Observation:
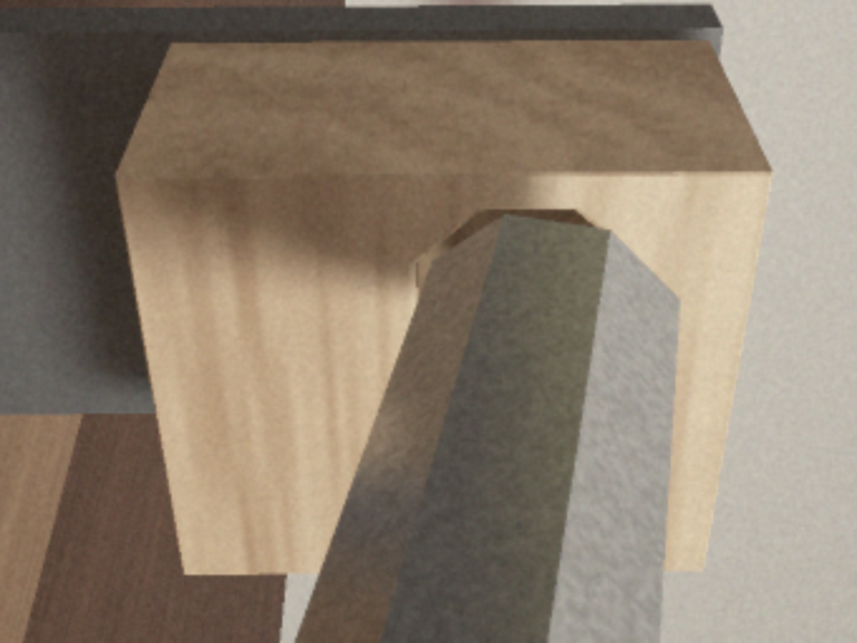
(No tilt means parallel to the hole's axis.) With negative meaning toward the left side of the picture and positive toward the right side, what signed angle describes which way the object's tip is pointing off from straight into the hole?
+13.9°

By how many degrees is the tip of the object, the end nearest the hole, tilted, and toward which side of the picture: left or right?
13.9° to the right

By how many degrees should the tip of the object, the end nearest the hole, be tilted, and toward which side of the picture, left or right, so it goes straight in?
13.9° to the left

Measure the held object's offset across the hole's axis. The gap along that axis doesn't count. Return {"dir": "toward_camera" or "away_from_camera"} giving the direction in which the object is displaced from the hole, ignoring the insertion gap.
{"dir": "toward_camera"}

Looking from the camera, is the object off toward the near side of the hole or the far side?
Near side

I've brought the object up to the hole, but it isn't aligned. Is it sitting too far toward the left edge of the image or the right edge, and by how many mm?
The right edge, 3 mm
